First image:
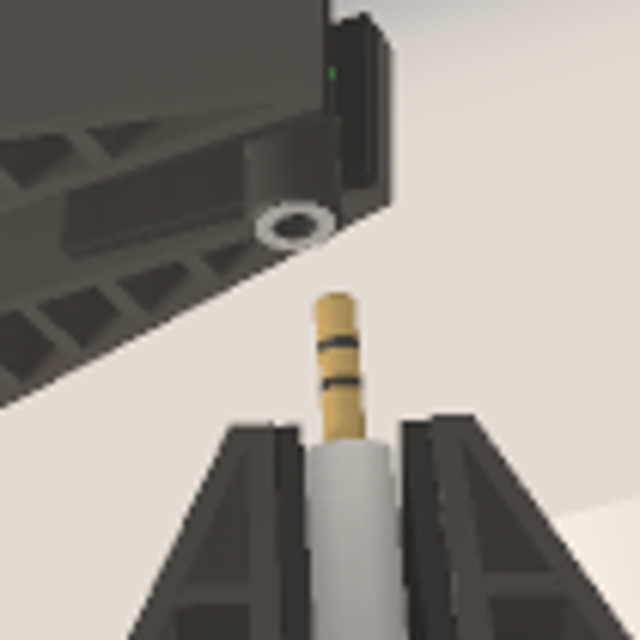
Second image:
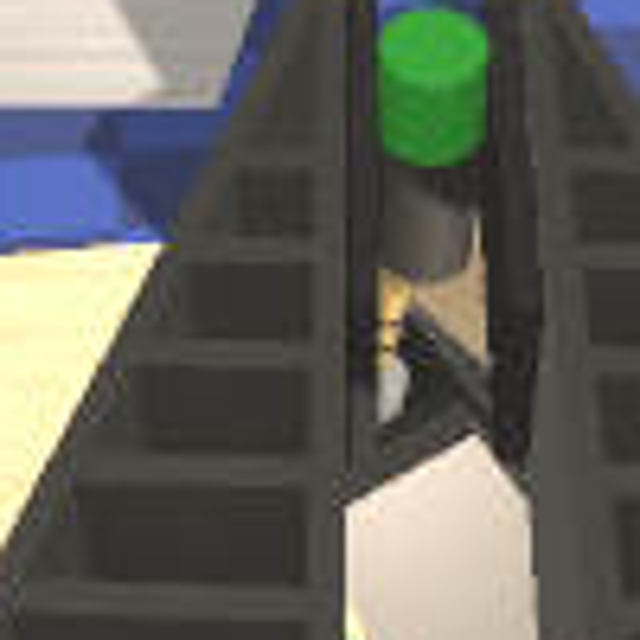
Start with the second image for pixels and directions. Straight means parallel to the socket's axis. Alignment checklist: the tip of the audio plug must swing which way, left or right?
left
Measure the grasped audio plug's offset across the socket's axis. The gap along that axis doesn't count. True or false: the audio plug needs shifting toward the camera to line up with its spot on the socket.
True
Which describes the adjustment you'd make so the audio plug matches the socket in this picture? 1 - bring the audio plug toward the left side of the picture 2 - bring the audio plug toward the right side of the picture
2
